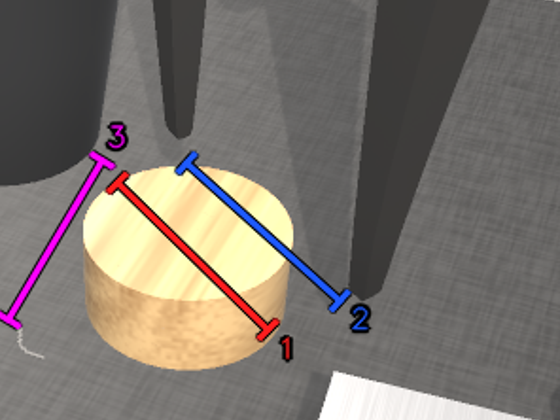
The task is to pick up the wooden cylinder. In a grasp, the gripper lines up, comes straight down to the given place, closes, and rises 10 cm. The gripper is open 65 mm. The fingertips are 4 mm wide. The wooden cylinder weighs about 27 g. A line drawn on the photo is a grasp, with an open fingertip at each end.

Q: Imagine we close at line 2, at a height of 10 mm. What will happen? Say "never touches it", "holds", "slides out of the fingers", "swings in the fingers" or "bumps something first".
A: slides out of the fingers
